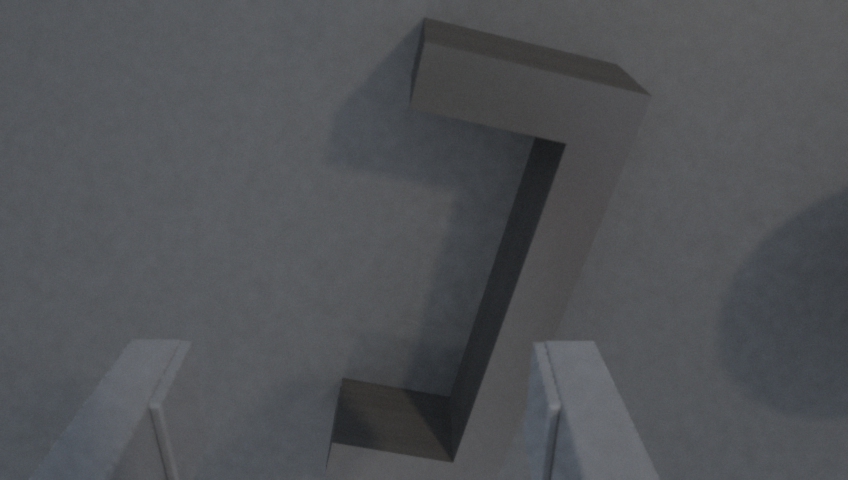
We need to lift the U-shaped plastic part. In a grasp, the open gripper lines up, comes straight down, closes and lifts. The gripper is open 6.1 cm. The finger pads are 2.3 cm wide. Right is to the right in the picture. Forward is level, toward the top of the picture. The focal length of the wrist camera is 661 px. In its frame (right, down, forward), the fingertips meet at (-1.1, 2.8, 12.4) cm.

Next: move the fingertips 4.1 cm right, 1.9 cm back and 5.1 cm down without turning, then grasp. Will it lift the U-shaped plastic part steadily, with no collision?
Yes

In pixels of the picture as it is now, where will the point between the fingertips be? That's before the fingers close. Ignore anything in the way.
(534, 315)

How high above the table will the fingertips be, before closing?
2.4 cm

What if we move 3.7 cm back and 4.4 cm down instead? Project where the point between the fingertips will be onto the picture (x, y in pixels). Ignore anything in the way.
(382, 386)
